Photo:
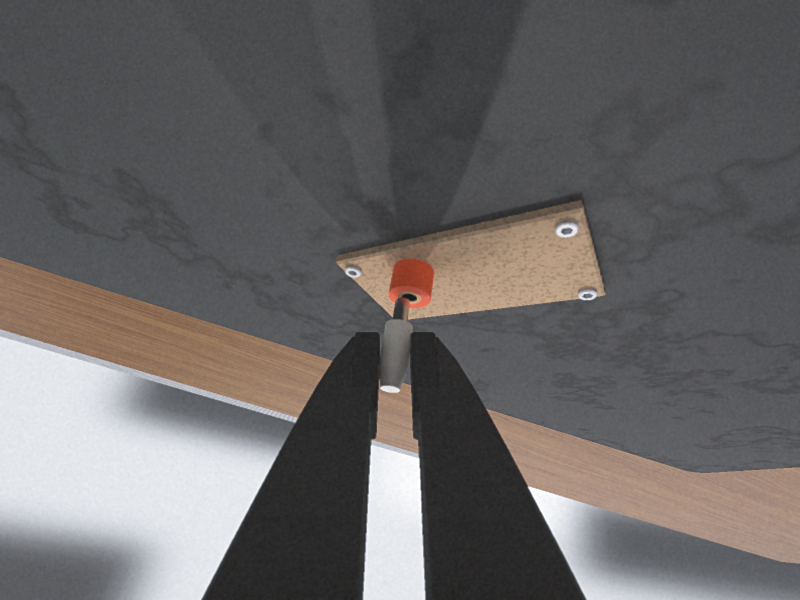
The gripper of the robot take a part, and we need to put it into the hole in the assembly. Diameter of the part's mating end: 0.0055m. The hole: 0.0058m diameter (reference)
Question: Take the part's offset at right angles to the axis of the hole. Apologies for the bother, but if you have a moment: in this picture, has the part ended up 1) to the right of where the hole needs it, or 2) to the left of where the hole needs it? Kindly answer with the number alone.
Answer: 2
